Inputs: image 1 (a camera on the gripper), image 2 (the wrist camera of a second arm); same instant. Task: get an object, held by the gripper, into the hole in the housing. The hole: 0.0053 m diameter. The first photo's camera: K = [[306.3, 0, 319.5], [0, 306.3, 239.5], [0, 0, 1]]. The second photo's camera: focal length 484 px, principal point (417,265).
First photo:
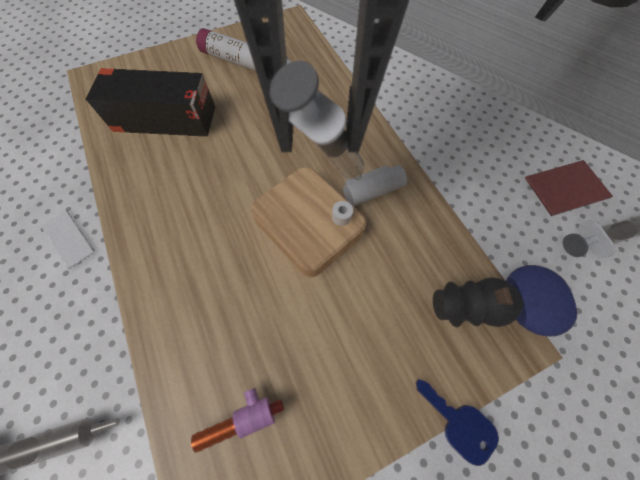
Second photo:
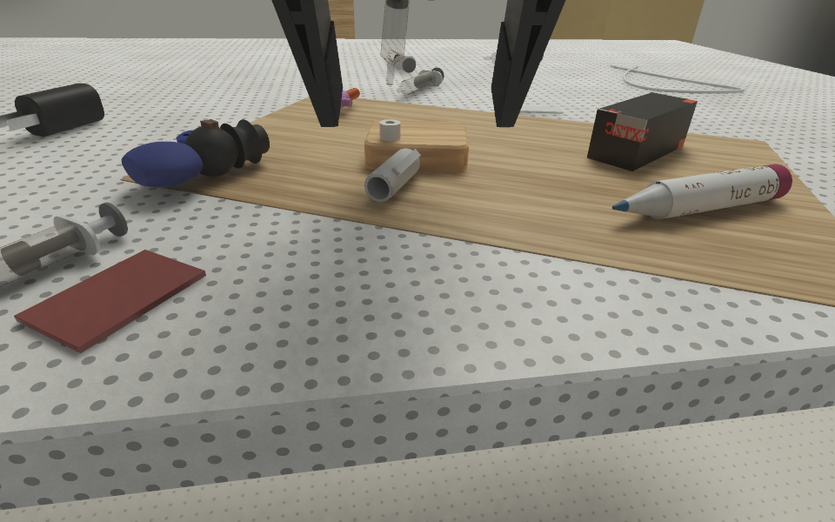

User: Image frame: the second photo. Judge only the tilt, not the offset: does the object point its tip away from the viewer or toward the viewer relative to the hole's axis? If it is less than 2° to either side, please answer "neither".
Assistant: Toward

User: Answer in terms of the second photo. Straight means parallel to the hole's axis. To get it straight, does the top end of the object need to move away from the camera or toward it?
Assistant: Toward

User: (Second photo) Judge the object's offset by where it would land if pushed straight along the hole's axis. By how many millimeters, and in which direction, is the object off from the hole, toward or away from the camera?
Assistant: 9.6 mm toward the camera

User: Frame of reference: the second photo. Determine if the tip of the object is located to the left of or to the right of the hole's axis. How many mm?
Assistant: 0.1 mm left

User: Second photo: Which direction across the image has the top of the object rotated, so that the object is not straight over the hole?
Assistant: Right

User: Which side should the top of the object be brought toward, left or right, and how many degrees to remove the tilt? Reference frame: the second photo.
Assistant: Left, 6.0°
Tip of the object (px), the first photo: (358,177)
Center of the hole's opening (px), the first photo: (342,209)
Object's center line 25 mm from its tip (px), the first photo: (345,157)
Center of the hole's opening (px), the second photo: (390,122)
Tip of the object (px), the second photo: (389,84)
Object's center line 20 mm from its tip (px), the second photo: (393,43)
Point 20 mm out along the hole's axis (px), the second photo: (389,84)
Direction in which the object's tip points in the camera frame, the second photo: [-0.10, 0.99, 0.12]
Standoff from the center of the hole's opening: 22.0 mm
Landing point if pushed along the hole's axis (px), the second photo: (389,127)
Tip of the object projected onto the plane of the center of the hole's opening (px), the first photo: (354,199)
